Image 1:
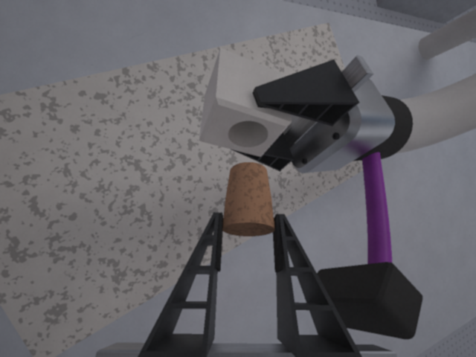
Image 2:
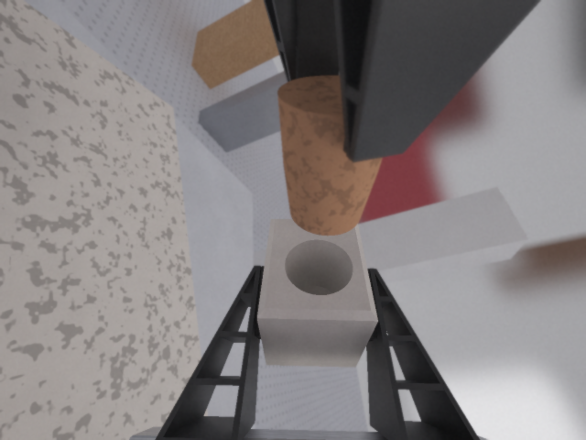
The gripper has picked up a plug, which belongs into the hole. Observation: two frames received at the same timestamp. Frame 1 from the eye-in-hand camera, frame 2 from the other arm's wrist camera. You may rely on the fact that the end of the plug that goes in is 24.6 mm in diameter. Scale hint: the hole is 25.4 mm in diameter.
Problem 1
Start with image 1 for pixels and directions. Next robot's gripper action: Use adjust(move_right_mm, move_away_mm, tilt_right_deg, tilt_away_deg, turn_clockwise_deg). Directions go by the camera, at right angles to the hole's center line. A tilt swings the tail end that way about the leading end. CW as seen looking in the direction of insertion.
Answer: adjust(0.0, 0.1, 1, 0, 0)
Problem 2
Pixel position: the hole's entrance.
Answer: (248, 135)
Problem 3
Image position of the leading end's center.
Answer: (248, 172)
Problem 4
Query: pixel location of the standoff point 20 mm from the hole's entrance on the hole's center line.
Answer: (248, 161)
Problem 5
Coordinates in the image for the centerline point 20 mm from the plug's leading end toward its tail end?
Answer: (248, 204)
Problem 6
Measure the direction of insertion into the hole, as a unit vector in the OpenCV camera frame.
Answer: [0.00, -0.88, 0.47]
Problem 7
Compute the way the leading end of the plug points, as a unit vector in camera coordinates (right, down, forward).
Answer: [0.01, -0.88, 0.47]
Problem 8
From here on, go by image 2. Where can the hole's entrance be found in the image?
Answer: (318, 264)
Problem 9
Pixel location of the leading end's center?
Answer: (325, 210)
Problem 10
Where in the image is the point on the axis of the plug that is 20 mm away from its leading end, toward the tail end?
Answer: (331, 149)
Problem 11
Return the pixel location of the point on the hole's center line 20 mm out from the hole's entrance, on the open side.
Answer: (323, 226)
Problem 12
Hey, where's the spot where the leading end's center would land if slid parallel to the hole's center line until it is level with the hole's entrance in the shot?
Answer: (318, 264)
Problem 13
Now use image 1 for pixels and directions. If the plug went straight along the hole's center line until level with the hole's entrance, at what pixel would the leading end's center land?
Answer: (248, 135)
